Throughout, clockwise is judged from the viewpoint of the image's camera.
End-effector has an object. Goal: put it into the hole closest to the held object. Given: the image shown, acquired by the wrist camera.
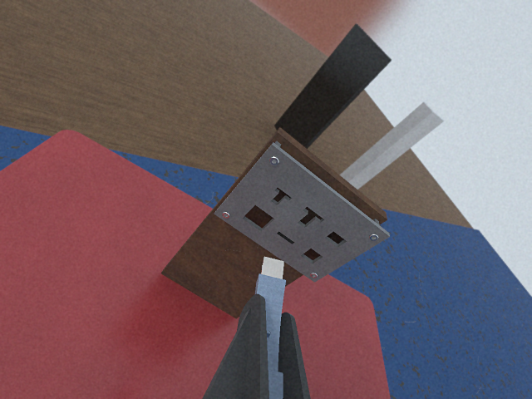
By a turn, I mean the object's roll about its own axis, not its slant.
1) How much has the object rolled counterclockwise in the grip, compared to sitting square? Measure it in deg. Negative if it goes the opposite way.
23
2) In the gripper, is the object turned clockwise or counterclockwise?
counterclockwise
